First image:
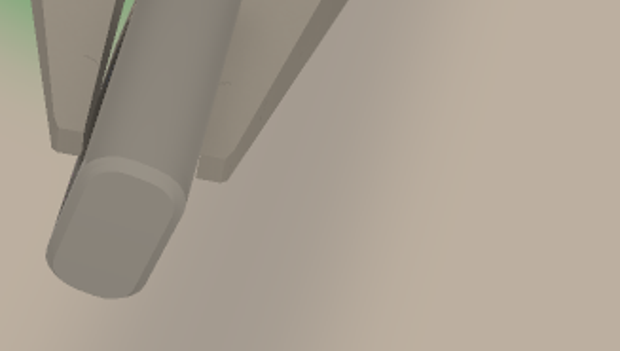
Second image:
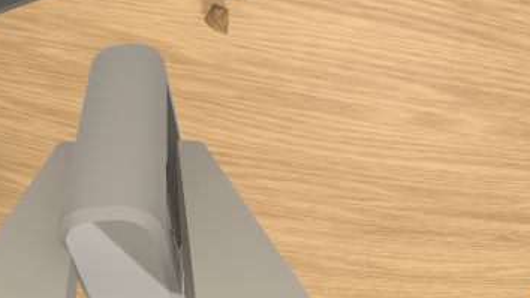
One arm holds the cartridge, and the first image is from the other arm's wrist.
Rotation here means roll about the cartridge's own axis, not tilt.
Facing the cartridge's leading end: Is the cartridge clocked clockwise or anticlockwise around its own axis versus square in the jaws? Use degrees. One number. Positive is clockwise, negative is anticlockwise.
11.9
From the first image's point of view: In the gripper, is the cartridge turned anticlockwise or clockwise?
clockwise
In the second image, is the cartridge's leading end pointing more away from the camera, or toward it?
away
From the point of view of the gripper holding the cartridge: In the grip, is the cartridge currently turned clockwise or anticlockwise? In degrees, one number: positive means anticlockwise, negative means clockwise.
11.9
